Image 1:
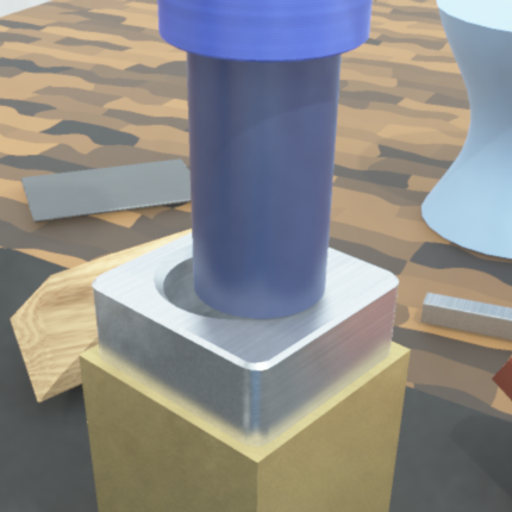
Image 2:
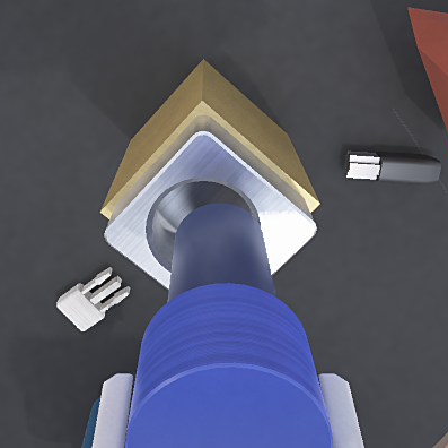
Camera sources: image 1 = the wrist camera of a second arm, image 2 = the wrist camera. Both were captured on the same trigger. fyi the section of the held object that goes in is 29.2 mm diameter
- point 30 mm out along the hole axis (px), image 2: (202, 282)
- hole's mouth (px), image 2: (203, 231)
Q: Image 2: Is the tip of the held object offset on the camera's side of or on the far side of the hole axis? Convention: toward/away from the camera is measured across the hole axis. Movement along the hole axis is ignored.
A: far side
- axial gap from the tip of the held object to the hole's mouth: 1 mm
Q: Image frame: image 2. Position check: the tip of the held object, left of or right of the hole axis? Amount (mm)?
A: 5 mm right
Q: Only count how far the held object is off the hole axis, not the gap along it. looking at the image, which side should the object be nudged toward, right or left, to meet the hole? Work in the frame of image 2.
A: left
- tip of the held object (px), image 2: (219, 244)
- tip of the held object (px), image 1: (259, 283)
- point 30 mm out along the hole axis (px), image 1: (236, 147)
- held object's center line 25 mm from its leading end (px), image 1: (261, 176)
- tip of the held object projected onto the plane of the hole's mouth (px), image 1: (259, 285)
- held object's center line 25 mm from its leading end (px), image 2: (221, 287)
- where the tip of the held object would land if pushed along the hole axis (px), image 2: (219, 243)
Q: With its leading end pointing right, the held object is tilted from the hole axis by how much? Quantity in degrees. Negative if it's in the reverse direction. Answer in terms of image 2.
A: 0
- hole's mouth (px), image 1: (236, 275)
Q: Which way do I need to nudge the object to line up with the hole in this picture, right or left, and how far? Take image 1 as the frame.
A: Left, 5 mm
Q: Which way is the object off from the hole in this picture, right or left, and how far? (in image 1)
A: Right, 5 mm
